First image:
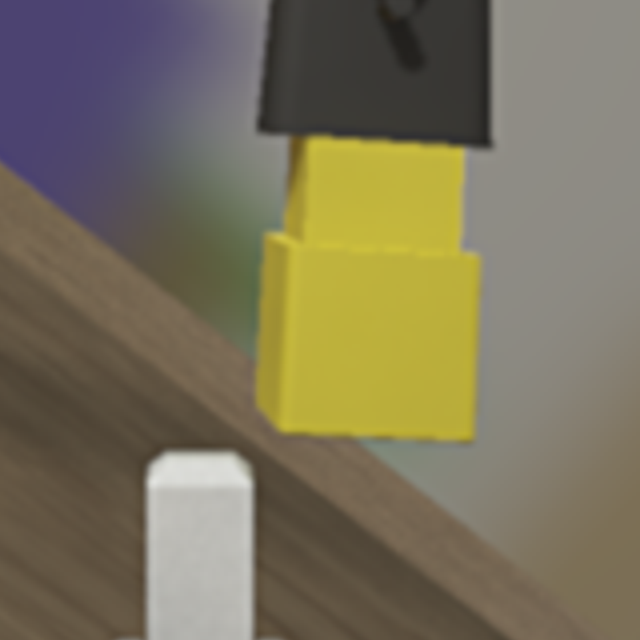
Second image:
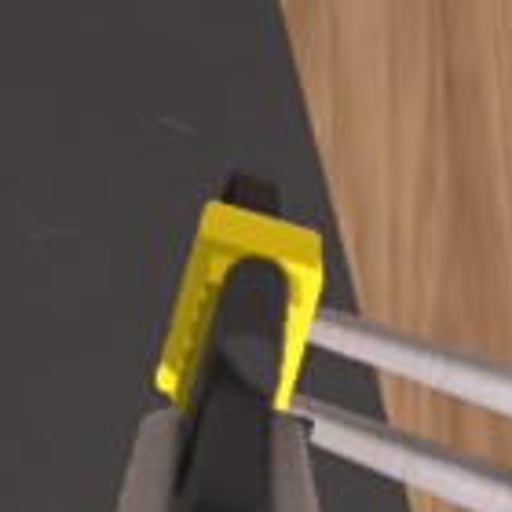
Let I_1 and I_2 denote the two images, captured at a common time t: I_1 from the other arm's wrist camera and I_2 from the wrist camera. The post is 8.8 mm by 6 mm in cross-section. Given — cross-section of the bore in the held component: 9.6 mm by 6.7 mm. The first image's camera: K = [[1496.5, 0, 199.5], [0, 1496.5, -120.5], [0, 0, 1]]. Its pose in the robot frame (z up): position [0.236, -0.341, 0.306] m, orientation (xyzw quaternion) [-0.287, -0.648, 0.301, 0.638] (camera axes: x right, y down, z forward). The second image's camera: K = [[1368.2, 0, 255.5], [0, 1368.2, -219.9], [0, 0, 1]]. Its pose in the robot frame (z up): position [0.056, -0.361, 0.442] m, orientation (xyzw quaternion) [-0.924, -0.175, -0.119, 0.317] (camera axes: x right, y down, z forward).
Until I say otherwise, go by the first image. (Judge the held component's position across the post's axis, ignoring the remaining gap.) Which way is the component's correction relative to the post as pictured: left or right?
Left
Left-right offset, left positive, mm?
-14.3 mm
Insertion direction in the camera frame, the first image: [0.00, 0.99, -0.10]
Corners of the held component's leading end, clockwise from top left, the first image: (253, 403), (433, 412), (479, 444), (279, 435)
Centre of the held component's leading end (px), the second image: (244, 284)
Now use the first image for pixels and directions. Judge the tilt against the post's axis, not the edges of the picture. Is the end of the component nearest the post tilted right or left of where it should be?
left
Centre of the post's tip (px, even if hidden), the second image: (242, 404)
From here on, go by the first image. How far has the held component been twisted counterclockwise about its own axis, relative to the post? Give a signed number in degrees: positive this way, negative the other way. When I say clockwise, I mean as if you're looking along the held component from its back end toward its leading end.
+6.6
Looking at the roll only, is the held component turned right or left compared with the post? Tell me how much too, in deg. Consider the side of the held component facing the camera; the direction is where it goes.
Right, 6.6°
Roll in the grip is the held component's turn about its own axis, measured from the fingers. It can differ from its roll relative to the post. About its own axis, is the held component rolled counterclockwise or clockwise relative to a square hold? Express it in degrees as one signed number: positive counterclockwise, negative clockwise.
-14.0
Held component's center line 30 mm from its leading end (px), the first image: (376, 91)
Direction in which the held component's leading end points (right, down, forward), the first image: [-0.07, 0.98, -0.17]
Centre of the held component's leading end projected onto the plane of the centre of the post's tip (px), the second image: (244, 280)
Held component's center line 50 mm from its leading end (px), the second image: (222, 466)
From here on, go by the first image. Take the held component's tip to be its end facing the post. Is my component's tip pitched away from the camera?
No.
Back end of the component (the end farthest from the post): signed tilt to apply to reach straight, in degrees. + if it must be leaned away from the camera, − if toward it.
-4.1°
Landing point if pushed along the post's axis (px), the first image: (361, 440)
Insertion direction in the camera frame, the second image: [-0.01, -0.04, 1.00]
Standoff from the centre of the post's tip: 1.5 mm
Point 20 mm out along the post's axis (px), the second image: (241, 492)
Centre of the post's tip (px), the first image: (199, 457)
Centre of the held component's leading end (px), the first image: (360, 423)
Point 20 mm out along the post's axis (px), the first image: (199, 224)
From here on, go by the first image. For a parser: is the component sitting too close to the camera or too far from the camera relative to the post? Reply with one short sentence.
It is too far from the camera.
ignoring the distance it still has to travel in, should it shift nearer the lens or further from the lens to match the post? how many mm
nearer the lens, 6.6 mm
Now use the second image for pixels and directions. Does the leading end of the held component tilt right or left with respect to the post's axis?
Right
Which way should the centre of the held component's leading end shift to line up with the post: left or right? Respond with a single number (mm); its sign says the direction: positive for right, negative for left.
-0.2
